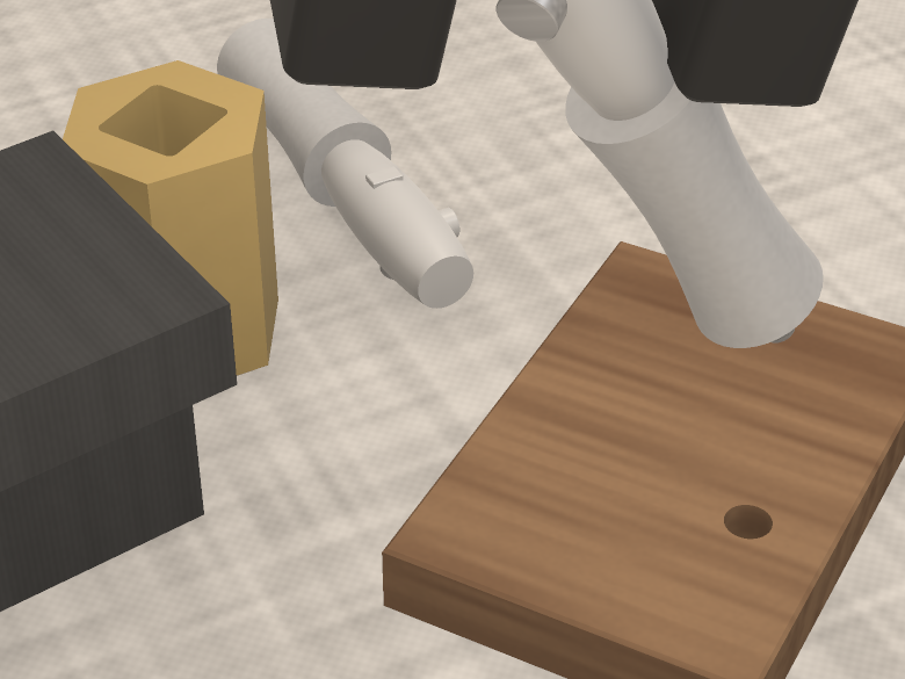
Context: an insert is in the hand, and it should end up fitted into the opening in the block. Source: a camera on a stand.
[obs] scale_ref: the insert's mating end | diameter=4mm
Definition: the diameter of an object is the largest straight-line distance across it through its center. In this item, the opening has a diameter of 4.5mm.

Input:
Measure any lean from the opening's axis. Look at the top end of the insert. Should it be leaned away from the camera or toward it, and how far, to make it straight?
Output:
Away from the camera, 14 degrees

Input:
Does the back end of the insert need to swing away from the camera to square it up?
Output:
Yes

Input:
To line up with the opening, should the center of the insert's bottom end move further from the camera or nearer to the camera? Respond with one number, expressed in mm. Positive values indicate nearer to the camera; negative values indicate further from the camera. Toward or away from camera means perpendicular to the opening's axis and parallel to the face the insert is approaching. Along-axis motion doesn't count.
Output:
-1.3

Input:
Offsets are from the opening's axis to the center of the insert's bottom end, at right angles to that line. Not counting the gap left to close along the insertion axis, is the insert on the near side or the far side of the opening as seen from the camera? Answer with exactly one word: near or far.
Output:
near

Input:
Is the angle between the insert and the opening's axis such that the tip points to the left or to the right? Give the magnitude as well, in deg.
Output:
25° right

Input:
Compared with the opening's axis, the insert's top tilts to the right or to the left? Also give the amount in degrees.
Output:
25° left
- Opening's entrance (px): (748, 521)
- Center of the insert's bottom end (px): (779, 329)
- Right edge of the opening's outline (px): (772, 525)
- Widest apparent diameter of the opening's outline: 49 px
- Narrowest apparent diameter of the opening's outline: 33 px
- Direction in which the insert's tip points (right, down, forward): [0.49, 0.58, 0.65]
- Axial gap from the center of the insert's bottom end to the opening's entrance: 24.4 mm
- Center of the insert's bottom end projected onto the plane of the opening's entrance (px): (753, 532)
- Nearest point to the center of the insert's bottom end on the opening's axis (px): (773, 319)
